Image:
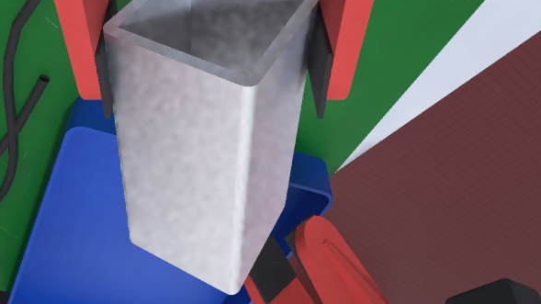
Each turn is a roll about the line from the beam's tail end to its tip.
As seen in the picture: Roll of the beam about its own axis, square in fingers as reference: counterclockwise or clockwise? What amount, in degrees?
clockwise, 28.7°
